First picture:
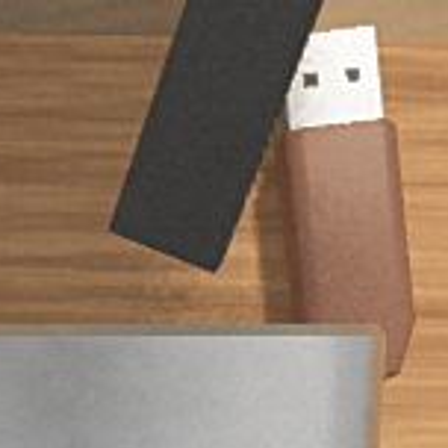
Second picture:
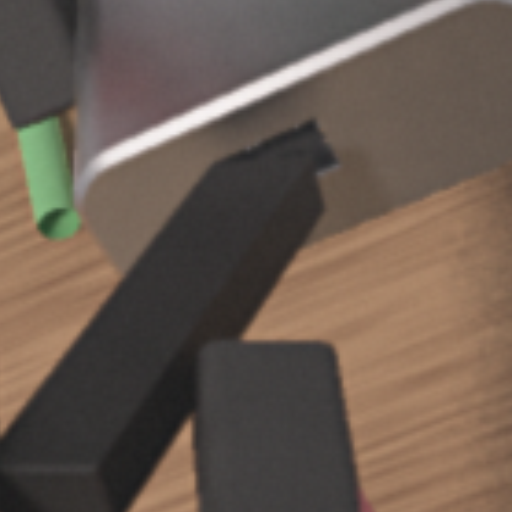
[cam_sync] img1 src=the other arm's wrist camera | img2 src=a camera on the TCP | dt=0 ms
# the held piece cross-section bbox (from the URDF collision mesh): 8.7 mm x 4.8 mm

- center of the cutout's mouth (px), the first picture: [161, 324]
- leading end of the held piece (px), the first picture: [165, 248]
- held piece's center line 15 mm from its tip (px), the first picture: [241, 40]
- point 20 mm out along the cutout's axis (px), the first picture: [166, 45]
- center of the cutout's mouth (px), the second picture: [275, 164]
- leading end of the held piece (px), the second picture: [268, 185]
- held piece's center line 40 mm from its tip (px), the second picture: [52, 489]
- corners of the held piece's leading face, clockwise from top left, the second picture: [211, 163], [313, 154], [326, 208], [225, 215]
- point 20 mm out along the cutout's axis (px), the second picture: [295, 323]
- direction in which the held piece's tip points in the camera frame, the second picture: [0.42, -0.59, 0.68]
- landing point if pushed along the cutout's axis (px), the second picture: [263, 145]
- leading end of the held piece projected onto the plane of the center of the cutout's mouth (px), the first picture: [164, 324]
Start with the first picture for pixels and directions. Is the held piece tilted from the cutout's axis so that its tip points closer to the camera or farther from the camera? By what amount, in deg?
farther, 15°
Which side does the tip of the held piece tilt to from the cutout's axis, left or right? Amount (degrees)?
left, 20°
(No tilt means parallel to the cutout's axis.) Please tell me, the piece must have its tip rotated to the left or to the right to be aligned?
To the right.
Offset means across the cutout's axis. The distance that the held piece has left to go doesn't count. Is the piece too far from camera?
No
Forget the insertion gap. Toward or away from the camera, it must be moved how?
Away from the camera
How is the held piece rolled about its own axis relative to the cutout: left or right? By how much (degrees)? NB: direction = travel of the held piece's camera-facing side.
left, 10°
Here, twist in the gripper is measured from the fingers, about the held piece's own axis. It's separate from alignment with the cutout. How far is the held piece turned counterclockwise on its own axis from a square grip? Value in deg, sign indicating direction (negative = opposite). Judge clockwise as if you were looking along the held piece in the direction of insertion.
19
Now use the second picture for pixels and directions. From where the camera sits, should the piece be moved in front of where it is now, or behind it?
behind
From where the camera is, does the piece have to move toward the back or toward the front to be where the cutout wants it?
back
